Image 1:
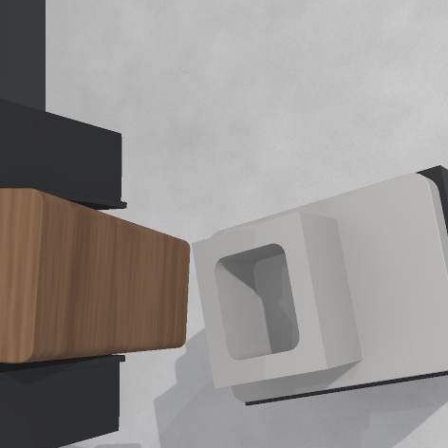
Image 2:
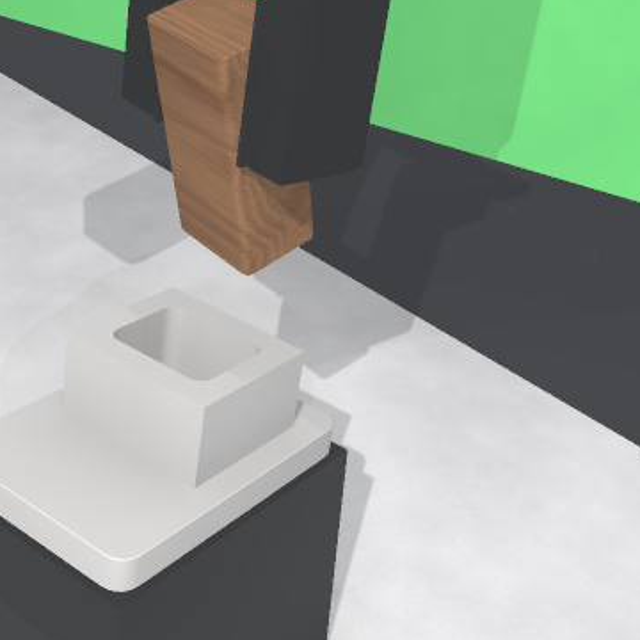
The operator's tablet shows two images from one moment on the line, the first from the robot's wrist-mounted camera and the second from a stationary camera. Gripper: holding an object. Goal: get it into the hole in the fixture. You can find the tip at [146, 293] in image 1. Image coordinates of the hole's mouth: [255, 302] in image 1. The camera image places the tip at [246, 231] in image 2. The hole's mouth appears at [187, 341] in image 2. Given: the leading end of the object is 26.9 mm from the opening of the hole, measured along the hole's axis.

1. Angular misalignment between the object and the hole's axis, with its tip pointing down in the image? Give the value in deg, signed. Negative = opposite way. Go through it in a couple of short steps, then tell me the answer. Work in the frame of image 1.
Tip at [146, 293]
30 mm back along its center line: [69, 284]
If it were straight, that would be at [24, 295]
The difference has a component of 9.0 px up in the image
At about 5.42 px/mm, that's 9.0 / 5.42 = 1.7 mm
Its tail end leans asin(1.7 / 30) = 3° that way, so its tip points down in the image
=> 3

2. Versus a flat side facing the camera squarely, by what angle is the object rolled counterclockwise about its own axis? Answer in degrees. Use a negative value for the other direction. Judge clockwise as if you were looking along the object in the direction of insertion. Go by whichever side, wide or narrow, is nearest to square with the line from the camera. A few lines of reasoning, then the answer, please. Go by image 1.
Across its tip, its midline runs from [144, 347] to [149, 239]
Square to the camera, that would run from [139, 346] to [154, 239]
So it's rolled about 5° counterclockwise
=> 5

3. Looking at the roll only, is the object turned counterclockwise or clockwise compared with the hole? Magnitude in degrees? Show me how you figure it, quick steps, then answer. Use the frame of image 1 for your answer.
Across its tip, its midline runs from [144, 347] to [149, 239]
Matched to the hole, that would run from [154, 346] to [138, 240]
So it's rolled about 12° clockwise
=> clockwise, 12°

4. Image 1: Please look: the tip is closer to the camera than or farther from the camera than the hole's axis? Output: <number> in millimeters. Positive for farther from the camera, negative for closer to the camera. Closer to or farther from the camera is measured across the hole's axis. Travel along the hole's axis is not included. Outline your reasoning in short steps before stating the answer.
Image 1: tip at [146, 293], hole at [255, 302]
Image 2: tip at [246, 231], hole at [187, 341]
Let g be the gap along the axis, d the offset away from image 1's camera, and s the offset downward in image 1
s ≈ -3.2 mm
In image 1 it looks 24.7 mm out along the axis: 0.58 g + 0.81 d + 0.01 s = 24.7
In image 2 it looks 25.9 mm out along the axis: 0.87 g + 0.33 d + 0.36 s = 25.9
Solving: g = 26.8 mm, d = 11.4 mm
=> 11.4

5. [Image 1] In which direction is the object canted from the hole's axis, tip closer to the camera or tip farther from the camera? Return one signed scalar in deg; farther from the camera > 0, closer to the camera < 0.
19

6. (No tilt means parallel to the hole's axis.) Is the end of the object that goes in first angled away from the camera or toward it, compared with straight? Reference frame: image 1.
away

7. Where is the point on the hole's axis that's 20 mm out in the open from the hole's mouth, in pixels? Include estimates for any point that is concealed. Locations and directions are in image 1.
[205, 305]

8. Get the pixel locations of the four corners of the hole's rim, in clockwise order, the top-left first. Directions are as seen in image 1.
[212, 260], [282, 240], [301, 348], [229, 362]

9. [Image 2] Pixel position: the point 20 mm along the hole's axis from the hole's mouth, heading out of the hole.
[196, 263]

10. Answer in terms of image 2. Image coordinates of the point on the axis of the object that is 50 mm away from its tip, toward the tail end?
[223, 33]

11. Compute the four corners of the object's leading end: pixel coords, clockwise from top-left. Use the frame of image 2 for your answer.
[177, 226], [245, 188], [317, 235], [247, 278]

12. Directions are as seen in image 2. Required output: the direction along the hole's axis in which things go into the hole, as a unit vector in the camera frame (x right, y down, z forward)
[-0.12, 0.90, 0.41]

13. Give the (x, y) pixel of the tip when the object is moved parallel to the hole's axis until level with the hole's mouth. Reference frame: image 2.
[232, 335]

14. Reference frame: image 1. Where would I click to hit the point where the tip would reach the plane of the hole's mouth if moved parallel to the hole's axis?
[221, 291]
